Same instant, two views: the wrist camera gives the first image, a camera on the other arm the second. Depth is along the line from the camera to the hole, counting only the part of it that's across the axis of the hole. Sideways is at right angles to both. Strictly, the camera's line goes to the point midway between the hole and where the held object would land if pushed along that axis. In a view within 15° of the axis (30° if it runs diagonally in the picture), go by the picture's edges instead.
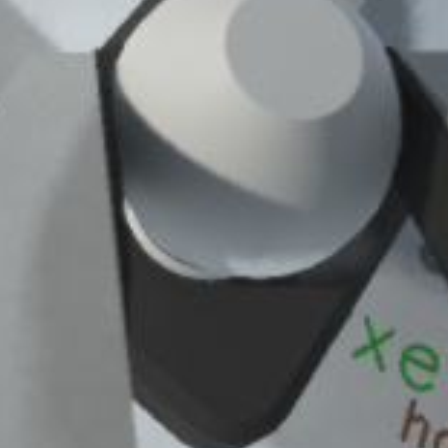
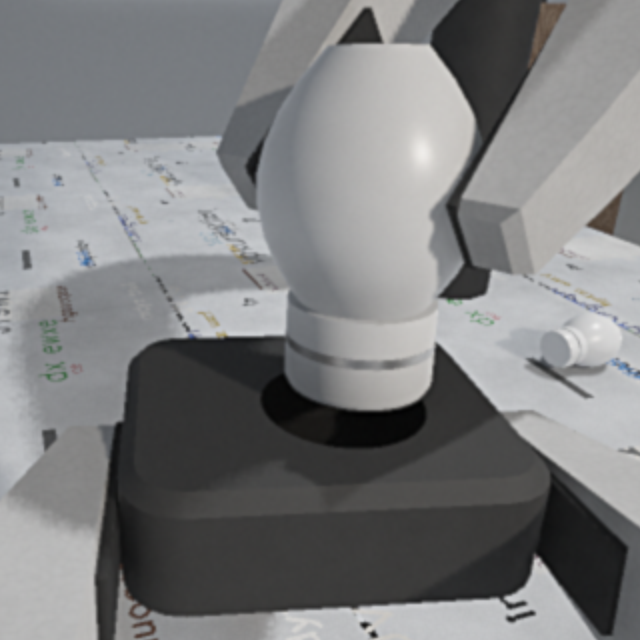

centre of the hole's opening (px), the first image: [195, 169]
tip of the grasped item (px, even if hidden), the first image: [203, 193]
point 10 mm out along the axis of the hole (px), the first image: [206, 142]
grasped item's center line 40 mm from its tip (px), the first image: [281, 69]
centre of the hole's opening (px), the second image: [342, 402]
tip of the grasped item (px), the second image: [356, 377]
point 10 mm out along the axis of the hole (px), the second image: [347, 336]
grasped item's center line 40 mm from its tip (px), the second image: [375, 83]
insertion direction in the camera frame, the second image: [-0.01, 0.94, 0.34]
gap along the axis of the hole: 2 mm
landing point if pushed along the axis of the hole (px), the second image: [354, 392]
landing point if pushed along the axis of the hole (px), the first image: [201, 199]
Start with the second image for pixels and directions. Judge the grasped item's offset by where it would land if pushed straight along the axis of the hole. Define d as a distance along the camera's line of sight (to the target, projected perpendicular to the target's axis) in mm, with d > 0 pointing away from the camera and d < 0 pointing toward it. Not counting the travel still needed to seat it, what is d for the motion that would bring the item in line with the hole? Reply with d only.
-3
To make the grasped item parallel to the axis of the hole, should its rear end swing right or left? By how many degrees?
right, 1 degree
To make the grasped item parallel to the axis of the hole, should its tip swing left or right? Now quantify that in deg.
left, 1 degree
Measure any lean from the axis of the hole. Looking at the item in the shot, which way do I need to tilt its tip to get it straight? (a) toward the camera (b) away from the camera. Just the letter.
b
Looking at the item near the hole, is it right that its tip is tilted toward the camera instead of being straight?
Yes
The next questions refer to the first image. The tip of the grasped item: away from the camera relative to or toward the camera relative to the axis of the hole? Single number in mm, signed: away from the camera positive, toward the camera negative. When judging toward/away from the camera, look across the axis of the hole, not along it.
-3
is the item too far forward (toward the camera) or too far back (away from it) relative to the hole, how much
too far forward, 3 mm
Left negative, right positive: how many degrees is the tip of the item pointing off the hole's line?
-3°
